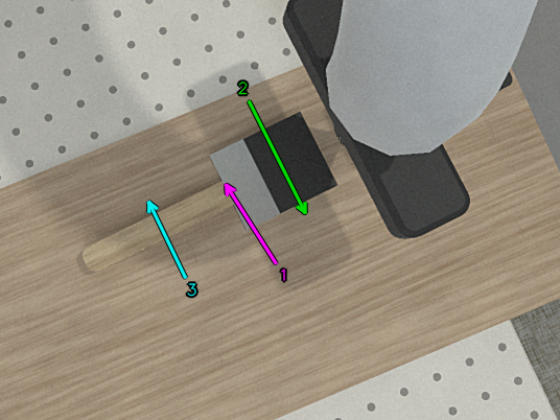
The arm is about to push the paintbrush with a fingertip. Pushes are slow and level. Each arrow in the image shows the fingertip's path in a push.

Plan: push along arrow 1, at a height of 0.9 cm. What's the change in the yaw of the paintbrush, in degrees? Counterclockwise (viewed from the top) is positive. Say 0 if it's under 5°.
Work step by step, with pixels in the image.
The push goes from (275, 262) to (226, 185).
In the image, it goes mostly up.
The center of mass is at (231, 191).
The push's line passes through the center of mass.
Pushing up, through the center of mass, slides it with almost no turn.
Answer: 0
